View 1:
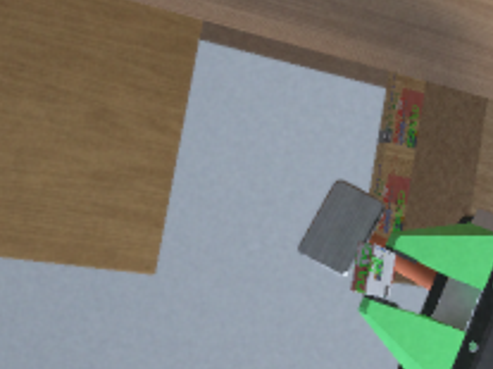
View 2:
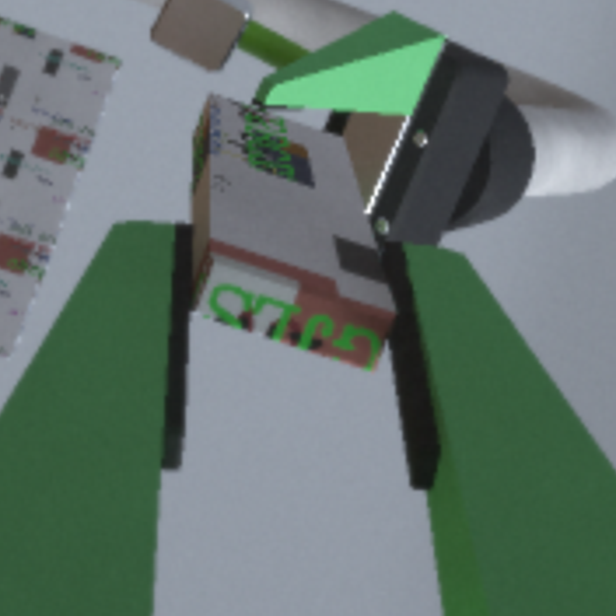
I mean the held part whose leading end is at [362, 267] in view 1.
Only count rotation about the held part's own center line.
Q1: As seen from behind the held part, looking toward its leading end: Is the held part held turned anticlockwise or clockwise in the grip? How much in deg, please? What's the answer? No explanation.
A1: 13.8° clockwise

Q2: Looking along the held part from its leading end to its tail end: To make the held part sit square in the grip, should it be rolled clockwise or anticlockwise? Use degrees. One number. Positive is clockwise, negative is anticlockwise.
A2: 13.8

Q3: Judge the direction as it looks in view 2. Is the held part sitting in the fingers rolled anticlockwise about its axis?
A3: No
